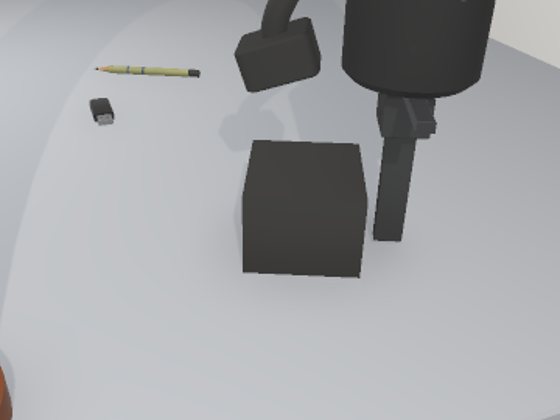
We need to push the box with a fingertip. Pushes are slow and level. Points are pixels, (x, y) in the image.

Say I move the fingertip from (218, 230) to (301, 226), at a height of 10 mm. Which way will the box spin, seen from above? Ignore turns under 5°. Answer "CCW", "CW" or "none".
none

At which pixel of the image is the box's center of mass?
(303, 205)
